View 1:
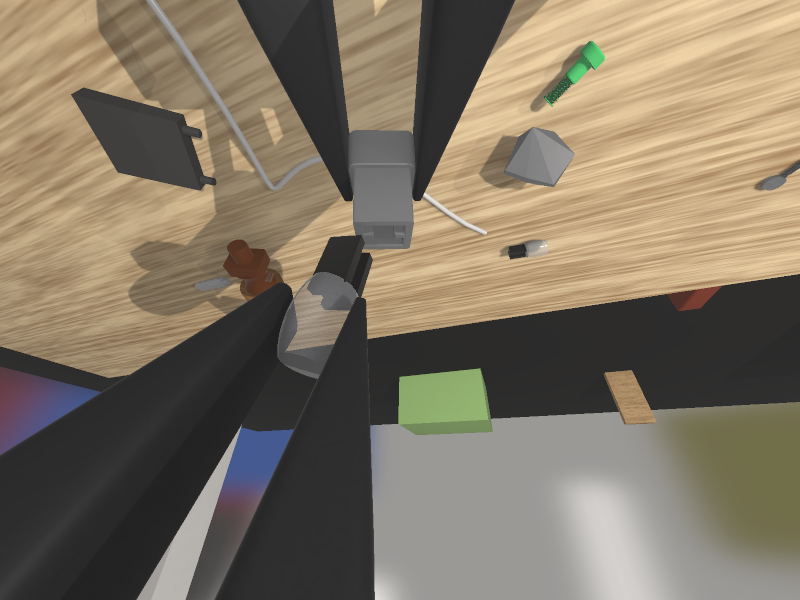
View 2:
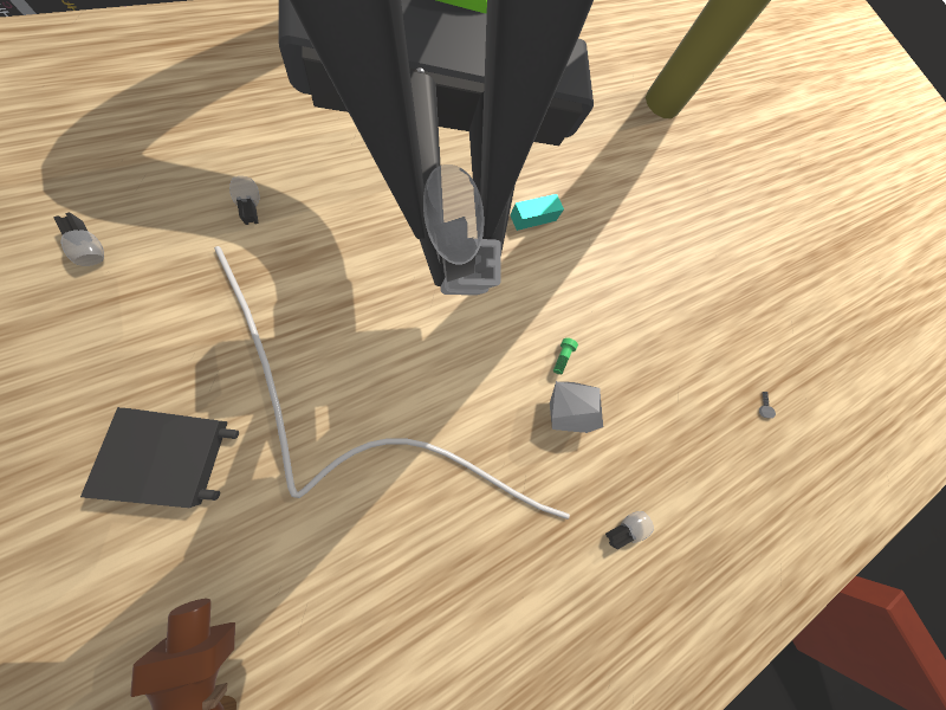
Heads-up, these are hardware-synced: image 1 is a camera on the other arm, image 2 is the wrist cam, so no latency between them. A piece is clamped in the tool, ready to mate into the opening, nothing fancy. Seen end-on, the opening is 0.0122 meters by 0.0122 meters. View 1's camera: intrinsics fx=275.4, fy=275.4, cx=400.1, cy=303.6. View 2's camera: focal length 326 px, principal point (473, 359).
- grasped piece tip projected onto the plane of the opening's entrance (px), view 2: (454, 266)

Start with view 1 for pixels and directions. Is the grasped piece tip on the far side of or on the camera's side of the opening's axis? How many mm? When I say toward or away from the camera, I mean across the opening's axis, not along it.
2.8 mm to the far side

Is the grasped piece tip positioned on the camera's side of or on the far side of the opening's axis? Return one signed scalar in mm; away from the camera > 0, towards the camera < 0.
2.8

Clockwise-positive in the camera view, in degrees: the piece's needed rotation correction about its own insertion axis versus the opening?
18°
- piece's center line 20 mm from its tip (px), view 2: (454, 236)
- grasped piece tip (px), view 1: (352, 247)
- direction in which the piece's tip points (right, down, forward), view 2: [-0.03, 0.18, 0.98]

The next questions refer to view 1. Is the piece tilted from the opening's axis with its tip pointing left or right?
right

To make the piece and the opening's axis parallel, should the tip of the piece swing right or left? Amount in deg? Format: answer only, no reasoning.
14 degrees left
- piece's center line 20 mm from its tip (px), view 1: (333, 299)

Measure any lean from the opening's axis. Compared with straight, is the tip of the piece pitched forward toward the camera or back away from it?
The tip is pitched back away from the camera.
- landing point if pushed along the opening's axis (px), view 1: (352, 240)
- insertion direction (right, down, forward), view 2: [-0.27, -0.11, 0.96]
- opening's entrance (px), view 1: (384, 236)
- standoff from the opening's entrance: 2.6 mm
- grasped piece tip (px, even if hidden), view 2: (455, 265)

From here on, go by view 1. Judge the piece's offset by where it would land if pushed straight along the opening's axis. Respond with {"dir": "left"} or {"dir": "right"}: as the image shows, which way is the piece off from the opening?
{"dir": "left"}

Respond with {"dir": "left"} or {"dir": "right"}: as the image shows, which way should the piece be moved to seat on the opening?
{"dir": "right"}
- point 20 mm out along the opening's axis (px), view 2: (497, 251)
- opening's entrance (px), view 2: (479, 262)
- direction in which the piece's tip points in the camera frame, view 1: [0.18, -0.83, 0.53]

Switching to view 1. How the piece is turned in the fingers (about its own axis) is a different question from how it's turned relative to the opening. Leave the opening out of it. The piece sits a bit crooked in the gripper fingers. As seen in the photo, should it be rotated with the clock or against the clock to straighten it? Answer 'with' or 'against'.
with

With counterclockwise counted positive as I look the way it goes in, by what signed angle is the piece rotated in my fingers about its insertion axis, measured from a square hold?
18°
